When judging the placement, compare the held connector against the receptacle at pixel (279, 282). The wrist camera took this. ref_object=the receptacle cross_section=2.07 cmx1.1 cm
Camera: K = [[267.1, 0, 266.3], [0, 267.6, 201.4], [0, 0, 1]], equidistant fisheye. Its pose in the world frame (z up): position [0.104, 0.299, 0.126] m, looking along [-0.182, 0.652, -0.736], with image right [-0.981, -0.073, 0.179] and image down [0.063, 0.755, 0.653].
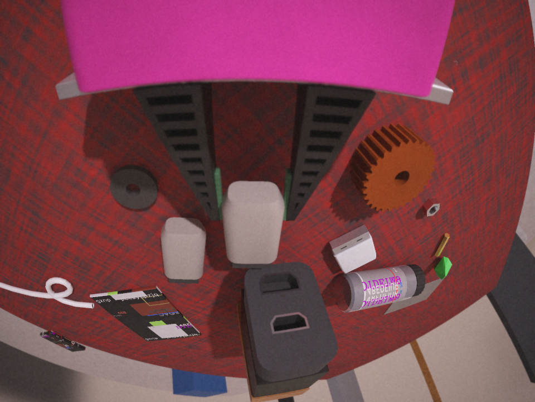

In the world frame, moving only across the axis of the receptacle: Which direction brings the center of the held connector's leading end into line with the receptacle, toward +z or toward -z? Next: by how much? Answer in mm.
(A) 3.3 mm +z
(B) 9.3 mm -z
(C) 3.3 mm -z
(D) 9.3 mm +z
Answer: D

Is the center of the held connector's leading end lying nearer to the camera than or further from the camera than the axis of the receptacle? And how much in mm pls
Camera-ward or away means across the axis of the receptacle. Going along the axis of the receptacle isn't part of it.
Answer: Further, 4.7 mm

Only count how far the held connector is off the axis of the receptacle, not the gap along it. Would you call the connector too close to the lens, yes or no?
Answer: No

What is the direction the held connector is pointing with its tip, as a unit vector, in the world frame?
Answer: [-0.03, 1.00, -0.08]

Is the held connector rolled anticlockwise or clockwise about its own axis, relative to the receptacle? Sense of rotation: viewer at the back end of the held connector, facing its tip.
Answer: Clockwise

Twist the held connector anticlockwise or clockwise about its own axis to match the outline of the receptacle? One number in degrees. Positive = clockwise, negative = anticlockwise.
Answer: -8

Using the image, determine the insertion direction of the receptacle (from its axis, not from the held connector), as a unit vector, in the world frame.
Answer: [0.01, 1.00, 0.00]

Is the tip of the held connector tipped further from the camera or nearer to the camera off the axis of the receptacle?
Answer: Further

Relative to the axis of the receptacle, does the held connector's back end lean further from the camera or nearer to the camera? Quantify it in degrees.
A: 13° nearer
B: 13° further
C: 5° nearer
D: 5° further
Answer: C

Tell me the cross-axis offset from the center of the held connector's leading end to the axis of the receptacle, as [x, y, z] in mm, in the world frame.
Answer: [-14.7, 0.1, 9.3]
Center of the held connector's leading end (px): (251, 259)
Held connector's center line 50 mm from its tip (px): (253, 193)
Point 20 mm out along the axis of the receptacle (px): (283, 261)
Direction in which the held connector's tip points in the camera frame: [-0.05, 0.70, 0.71]
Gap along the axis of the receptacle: 11.6 mm
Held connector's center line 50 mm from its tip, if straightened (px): (256, 186)
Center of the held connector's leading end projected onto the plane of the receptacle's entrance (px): (251, 271)
